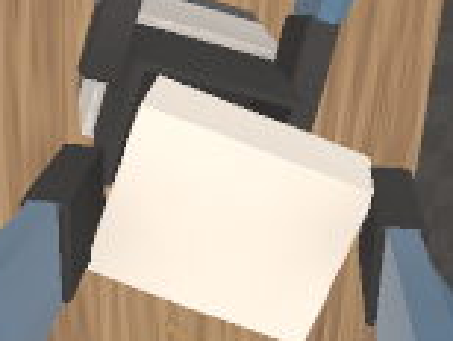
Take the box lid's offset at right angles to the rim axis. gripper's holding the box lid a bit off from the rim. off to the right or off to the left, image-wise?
to the right
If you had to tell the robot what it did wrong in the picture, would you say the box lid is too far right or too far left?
I'd say it's too far right.
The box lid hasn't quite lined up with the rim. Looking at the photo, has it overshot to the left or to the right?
It has overshot to the right.
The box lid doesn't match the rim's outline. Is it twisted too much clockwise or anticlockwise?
clockwise
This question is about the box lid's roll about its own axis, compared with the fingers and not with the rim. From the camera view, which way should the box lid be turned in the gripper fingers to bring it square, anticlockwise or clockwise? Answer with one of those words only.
anticlockwise
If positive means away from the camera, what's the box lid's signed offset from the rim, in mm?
+0.9 mm
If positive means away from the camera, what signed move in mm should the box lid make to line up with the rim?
-0.9 mm
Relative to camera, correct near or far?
Near
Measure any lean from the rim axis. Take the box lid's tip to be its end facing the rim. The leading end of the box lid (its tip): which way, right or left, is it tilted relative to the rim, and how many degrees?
Right, 13.5°
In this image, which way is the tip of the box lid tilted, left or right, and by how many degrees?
Right, 13.5 degrees
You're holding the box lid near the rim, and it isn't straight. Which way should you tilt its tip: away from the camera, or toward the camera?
toward
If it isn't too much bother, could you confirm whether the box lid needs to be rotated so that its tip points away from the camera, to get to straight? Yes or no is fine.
No
